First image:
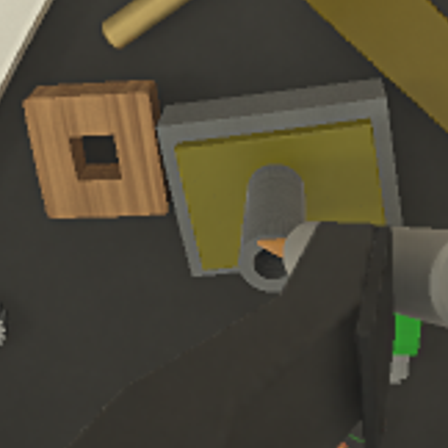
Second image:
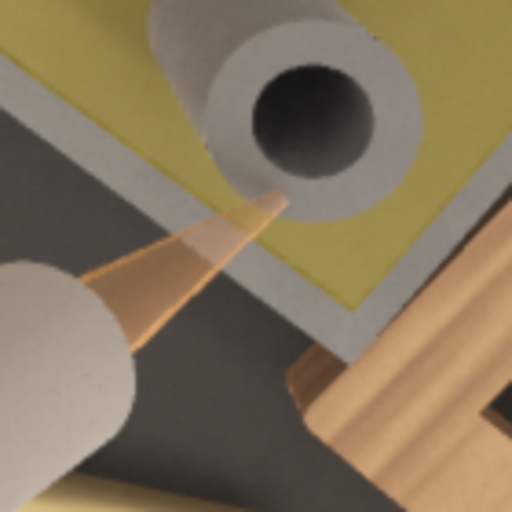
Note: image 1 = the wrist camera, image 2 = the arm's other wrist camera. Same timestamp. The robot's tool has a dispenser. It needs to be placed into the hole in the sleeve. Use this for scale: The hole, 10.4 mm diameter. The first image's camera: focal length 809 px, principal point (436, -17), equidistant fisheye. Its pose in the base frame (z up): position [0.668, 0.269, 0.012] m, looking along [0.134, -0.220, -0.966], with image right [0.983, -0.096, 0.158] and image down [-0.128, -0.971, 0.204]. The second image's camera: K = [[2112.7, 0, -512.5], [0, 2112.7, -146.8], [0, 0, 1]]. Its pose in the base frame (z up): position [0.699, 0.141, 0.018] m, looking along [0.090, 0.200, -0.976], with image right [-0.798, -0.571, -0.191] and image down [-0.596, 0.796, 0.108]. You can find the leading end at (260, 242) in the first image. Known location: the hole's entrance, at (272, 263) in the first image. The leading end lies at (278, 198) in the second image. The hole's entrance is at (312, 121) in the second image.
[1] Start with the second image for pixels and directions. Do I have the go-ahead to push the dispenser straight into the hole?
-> Not yet. Swing the dispenser's tail end 32° to the right and 5° toward the top of the picture, pivoting on its leading end. Shift the dispenser 2.7 mm to the right and 7.0 mm toward the top of the picture. Then guide it straight in.
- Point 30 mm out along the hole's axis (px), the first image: (269, 328)
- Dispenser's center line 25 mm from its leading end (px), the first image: (289, 248)
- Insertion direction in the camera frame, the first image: [-0.16, -0.20, 0.97]
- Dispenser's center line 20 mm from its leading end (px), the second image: (179, 265)
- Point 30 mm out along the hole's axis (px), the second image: (388, 213)
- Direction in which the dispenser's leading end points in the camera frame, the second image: [0.68, -0.16, 0.72]
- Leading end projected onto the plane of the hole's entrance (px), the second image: (277, 197)
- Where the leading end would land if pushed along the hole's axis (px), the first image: (260, 241)
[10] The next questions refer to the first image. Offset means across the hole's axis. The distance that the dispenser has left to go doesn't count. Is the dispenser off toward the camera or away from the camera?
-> toward the camera
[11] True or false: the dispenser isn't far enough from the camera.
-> True
